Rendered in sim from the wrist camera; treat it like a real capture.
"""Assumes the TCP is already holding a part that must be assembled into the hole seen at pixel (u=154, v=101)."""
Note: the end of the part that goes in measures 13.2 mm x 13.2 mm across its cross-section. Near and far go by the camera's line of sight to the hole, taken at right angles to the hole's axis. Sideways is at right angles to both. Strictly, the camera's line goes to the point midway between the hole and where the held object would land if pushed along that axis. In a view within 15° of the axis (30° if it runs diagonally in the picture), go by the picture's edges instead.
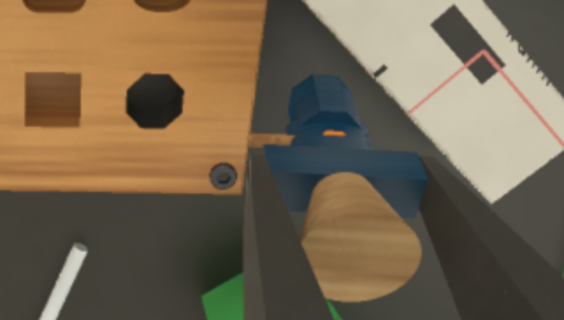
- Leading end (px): (318, 99)
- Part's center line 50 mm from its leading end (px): (350, 230)
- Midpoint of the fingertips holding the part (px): (336, 166)
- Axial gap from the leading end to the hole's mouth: 4.4 mm
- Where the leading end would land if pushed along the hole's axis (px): (314, 93)
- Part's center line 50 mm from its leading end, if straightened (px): (384, 187)
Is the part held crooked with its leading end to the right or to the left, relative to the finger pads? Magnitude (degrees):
Right, 5 degrees
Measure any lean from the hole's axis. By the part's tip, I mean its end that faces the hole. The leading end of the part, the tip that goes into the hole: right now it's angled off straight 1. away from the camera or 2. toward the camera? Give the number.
2
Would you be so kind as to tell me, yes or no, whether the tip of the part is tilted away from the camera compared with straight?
No
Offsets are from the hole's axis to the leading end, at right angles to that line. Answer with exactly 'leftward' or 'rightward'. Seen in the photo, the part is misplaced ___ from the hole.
rightward
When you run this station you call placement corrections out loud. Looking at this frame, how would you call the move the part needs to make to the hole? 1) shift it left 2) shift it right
1
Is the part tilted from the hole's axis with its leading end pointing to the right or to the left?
Right
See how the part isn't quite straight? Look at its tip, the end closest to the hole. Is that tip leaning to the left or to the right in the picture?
Right
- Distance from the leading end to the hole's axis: 37.5 mm
